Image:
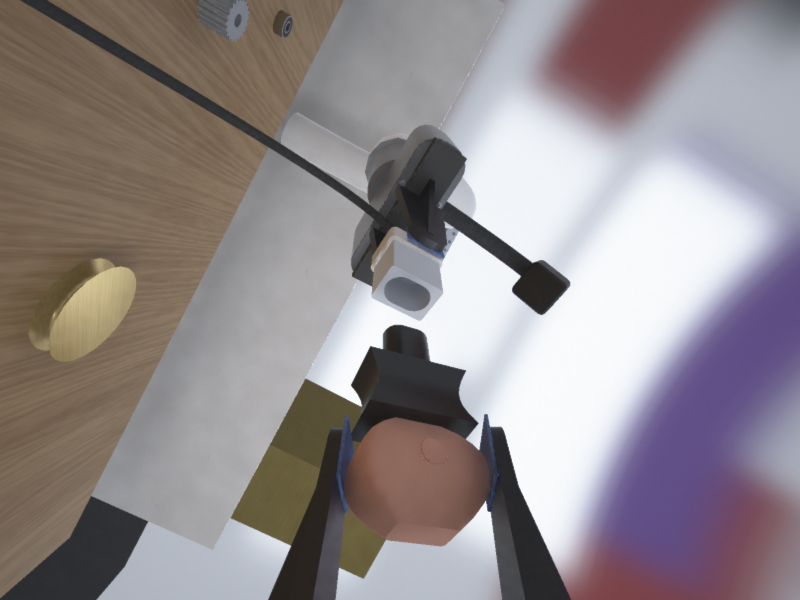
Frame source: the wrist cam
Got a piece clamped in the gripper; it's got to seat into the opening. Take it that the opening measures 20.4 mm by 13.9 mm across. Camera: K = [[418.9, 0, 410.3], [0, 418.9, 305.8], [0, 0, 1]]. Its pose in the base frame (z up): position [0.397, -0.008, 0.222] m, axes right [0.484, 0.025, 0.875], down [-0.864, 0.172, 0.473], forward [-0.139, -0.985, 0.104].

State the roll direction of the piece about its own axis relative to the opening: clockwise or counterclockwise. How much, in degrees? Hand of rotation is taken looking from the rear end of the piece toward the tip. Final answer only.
9° counterclockwise

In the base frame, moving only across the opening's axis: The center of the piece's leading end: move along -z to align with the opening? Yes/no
yes

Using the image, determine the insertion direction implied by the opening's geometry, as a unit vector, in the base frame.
[0.39, -0.90, -0.21]

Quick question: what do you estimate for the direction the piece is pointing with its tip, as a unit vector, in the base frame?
[0.39, -0.88, -0.27]

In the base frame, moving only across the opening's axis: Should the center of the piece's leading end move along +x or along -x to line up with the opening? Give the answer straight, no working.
+x

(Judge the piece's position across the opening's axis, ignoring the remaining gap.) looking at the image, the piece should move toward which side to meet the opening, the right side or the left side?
the right side

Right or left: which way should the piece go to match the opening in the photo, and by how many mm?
Right, 1.2 mm

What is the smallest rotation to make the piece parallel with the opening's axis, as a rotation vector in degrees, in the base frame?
[-3, -1, 0]

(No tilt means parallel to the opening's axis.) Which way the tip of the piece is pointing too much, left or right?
It points too much to the left.

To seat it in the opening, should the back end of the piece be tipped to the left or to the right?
left

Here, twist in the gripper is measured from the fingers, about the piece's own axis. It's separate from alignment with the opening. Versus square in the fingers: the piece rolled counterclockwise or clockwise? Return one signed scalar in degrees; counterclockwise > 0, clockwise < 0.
-24

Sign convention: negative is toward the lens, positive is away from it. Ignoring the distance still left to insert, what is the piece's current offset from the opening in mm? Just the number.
6.8

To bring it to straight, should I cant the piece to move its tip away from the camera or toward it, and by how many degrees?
Tip away from the camera, 2°

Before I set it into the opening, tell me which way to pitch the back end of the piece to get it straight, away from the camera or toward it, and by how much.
Toward the camera by 2°

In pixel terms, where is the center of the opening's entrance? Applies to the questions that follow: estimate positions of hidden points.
[407, 294]

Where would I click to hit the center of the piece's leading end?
[404, 336]

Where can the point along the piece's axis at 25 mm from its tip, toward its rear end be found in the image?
[409, 386]

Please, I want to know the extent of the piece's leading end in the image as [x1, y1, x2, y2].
[383, 324, 425, 349]

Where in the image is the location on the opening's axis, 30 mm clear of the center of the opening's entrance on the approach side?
[408, 342]

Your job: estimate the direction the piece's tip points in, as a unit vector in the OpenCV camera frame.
[-0.07, -0.62, 0.78]

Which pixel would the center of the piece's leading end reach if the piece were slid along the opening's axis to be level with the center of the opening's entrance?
[404, 307]
